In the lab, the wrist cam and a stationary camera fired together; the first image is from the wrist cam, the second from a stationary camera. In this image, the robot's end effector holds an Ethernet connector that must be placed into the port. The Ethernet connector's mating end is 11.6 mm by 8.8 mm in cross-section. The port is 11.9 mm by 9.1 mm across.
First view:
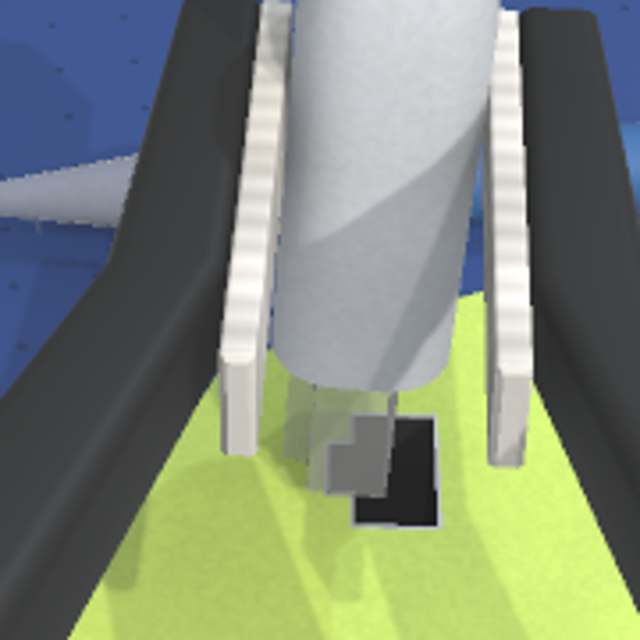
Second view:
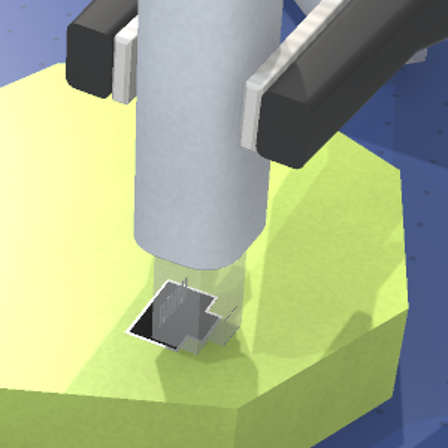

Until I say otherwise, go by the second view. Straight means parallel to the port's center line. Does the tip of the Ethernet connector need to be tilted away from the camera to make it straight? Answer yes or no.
yes

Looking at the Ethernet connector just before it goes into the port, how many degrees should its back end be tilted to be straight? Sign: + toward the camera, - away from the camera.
+2°

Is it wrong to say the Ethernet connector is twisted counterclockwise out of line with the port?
Yes

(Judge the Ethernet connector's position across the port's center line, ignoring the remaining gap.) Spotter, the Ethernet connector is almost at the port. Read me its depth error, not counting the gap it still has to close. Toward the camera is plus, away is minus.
+3.0 mm

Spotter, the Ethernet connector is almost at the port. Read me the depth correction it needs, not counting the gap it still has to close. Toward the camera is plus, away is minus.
-3.0 mm

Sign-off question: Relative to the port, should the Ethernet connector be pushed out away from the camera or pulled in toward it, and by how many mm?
Out away from the camera, 3.0 mm

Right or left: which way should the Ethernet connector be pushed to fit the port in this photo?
It should be pushed to the left.
